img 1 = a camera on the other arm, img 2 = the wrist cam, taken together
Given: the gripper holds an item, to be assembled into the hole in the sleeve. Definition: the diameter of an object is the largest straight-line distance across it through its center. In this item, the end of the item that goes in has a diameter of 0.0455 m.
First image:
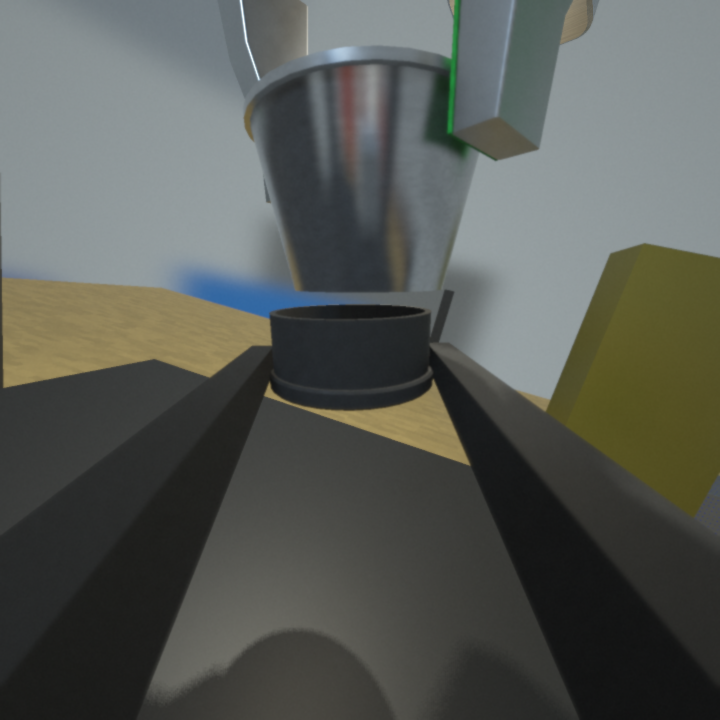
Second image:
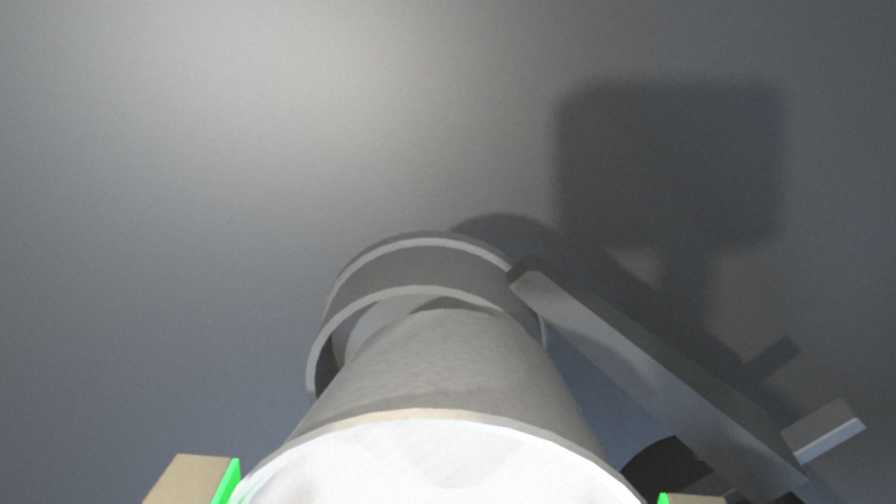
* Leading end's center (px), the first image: (368, 289)
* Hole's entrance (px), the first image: (350, 310)
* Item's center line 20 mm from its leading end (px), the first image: (368, 221)
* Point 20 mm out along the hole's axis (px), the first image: (349, 246)
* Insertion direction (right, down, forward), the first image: [0.01, 0.97, 0.25]
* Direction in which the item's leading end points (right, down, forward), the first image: [0.01, 0.97, 0.25]
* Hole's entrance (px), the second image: (426, 391)
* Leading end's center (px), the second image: (452, 405)
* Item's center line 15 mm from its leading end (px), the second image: (448, 458)
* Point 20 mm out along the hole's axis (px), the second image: (417, 459)
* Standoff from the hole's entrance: 6.8 mm
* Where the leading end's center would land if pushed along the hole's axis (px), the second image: (453, 384)
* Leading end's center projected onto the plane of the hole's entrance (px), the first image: (368, 310)
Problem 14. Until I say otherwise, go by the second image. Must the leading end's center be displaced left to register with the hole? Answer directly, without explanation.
Yes
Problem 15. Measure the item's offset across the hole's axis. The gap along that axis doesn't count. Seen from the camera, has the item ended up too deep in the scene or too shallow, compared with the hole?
Too shallow
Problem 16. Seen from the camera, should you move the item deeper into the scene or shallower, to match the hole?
Deeper
